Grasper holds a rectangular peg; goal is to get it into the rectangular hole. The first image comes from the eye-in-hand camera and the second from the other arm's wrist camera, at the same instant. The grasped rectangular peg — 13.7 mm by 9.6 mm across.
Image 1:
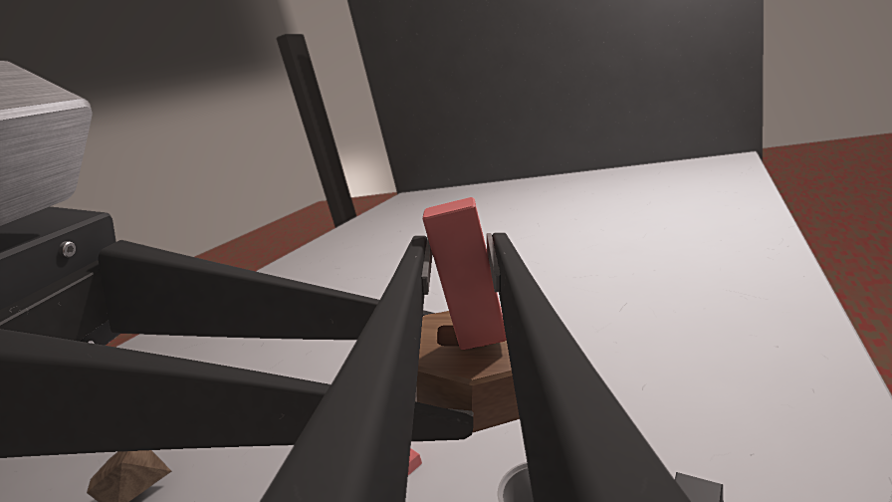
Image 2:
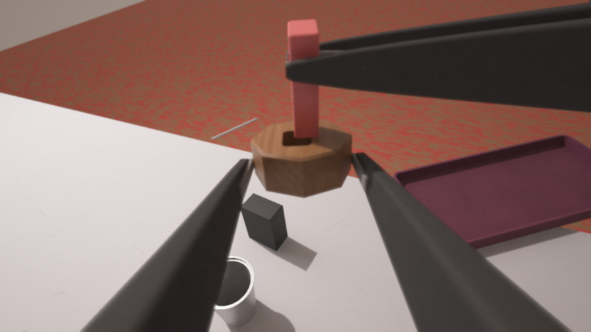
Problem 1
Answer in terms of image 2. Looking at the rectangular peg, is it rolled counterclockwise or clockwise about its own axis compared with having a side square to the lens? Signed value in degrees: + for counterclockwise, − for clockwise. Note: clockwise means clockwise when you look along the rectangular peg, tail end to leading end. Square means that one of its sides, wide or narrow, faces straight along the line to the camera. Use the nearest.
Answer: +1
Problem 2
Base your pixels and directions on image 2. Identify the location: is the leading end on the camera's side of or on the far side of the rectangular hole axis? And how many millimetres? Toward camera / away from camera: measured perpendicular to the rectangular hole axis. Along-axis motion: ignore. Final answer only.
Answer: Far side, 5.4 mm
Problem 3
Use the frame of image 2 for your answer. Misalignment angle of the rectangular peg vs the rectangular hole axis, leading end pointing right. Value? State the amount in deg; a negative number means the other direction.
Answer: 0
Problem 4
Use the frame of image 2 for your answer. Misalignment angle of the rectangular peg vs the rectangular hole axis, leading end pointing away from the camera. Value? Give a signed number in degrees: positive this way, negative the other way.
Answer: +15
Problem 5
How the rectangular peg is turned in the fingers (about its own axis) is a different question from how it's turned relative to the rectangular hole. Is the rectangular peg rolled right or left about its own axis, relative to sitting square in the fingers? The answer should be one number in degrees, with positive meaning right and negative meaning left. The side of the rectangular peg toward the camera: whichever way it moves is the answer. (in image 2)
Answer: 0
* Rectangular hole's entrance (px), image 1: (463, 335)
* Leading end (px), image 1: (483, 337)
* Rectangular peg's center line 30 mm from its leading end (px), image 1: (457, 241)
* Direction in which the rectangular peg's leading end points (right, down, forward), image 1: [0.25, 0.91, 0.34]
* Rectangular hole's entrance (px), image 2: (296, 137)
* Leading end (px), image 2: (306, 128)
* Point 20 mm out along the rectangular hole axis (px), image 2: (293, 87)
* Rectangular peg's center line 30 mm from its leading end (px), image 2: (303, 56)
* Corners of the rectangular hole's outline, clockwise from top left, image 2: (282, 131), (310, 129), (312, 145), (281, 146)
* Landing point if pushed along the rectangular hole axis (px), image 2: (306, 132)
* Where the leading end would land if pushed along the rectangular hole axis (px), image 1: (482, 342)
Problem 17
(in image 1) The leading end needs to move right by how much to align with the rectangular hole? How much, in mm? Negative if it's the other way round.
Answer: -5.6
